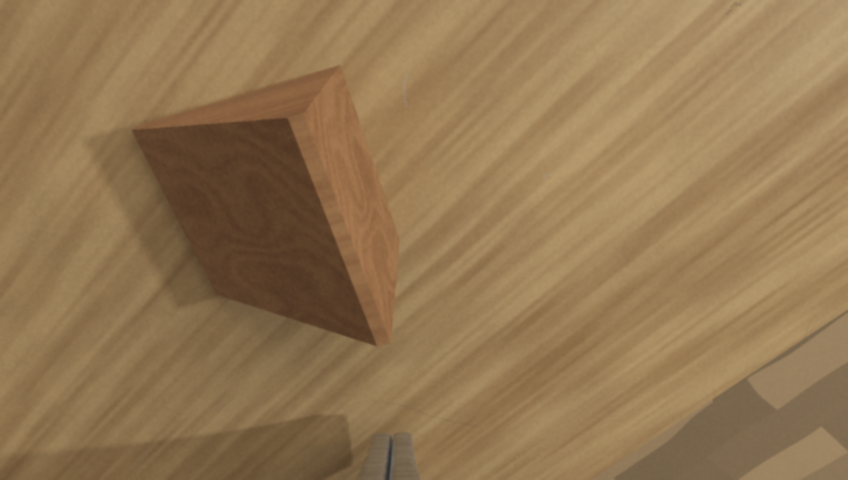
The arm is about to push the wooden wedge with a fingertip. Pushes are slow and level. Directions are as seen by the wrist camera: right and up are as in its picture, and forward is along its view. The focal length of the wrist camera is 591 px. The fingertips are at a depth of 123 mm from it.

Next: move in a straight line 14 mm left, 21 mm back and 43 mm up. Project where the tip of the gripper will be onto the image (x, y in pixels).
(309, 254)

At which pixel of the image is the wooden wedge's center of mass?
(288, 202)

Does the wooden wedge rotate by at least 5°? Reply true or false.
false
